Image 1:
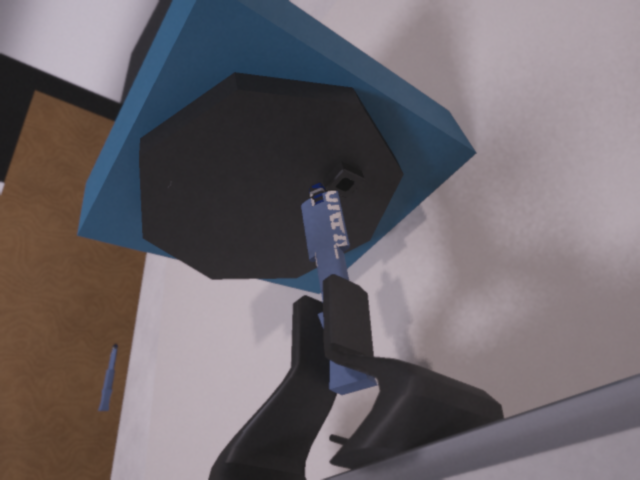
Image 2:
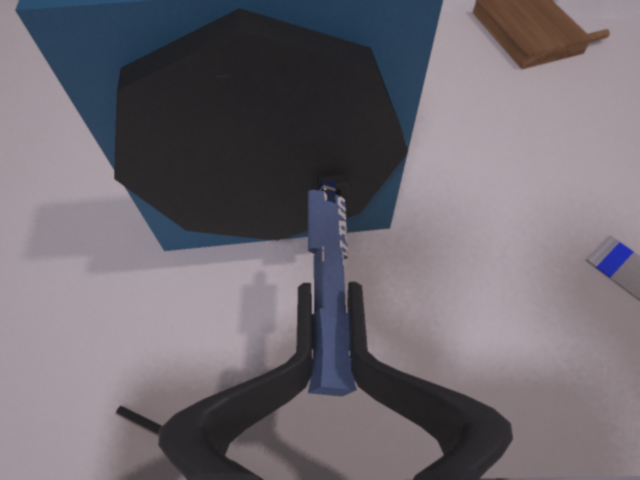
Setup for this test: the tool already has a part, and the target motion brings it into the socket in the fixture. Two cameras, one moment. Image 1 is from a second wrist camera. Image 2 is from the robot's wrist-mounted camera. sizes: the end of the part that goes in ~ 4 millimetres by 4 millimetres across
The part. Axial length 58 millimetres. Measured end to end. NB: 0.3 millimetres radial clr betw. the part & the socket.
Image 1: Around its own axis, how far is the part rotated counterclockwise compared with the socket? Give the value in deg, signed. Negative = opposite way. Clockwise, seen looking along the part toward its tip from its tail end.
-26
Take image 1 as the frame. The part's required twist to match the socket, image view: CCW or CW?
CCW
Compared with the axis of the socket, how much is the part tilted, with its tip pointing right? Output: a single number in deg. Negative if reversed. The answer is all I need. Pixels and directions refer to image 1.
5
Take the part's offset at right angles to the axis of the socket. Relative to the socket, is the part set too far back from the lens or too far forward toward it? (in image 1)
Too far forward toward the lens, 5.9 mm.
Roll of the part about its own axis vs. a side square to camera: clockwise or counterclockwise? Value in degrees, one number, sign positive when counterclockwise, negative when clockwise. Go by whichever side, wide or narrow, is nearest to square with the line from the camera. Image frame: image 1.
19
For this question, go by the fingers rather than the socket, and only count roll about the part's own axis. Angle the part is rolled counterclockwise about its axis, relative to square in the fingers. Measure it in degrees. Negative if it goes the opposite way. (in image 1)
-26
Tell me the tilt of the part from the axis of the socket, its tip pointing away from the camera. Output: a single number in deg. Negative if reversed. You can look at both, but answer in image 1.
-3
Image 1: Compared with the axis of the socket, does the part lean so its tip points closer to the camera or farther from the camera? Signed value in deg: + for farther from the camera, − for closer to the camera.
-3
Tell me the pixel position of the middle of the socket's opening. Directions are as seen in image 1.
[345, 184]
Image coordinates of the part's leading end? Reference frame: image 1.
[316, 184]
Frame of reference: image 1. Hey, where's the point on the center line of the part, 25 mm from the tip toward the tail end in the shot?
[330, 257]
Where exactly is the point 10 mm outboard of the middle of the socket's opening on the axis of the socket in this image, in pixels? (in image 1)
[353, 209]
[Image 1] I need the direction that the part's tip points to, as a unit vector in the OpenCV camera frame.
[-0.14, -0.81, 0.57]
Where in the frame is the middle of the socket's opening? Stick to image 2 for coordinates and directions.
[333, 194]
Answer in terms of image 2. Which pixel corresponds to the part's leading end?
[326, 180]
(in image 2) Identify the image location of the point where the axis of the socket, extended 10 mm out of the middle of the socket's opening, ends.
[337, 221]
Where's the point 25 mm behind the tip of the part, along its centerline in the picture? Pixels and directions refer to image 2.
[328, 258]
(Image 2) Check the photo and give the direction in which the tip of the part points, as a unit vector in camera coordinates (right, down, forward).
[-0.01, -0.86, 0.52]
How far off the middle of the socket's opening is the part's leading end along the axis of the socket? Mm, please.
2.0 mm
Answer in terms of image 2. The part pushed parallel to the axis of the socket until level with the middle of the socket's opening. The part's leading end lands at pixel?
[325, 175]
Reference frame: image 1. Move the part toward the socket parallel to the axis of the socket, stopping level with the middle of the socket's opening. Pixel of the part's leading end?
[315, 179]
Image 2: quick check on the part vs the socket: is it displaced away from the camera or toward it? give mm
toward the camera, 9.7 mm
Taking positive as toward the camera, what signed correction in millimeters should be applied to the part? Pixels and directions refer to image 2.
-9.7 mm
